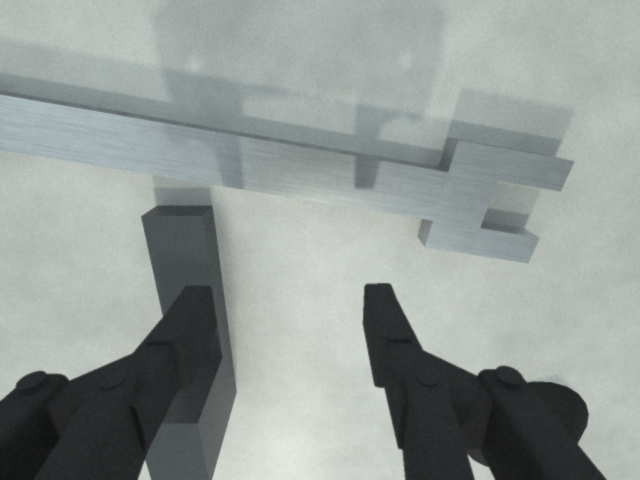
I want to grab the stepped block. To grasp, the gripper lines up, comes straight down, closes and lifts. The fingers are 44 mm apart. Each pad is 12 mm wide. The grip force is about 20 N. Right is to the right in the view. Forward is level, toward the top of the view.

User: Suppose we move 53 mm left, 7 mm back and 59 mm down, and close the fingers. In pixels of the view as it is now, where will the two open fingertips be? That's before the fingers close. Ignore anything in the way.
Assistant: [138, 247] and [232, 246]

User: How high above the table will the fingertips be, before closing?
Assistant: 7 mm

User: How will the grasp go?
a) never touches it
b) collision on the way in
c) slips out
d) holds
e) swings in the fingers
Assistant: d
